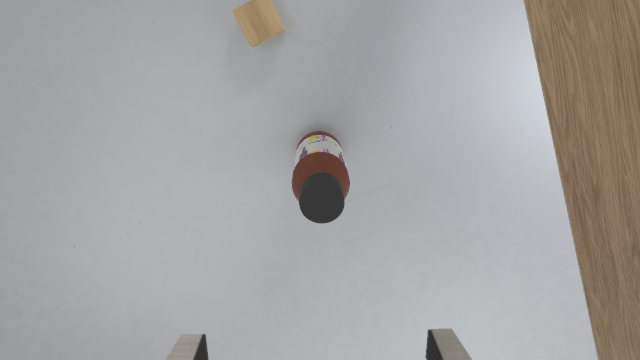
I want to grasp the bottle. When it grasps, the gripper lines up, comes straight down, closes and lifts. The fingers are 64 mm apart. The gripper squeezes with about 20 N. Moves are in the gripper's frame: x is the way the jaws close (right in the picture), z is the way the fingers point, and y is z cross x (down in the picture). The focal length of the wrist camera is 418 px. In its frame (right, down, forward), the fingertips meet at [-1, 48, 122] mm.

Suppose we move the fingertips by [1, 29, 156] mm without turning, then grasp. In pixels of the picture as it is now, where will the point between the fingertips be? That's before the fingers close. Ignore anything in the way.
[316, 218]

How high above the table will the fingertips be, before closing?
96 mm

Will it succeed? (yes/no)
no
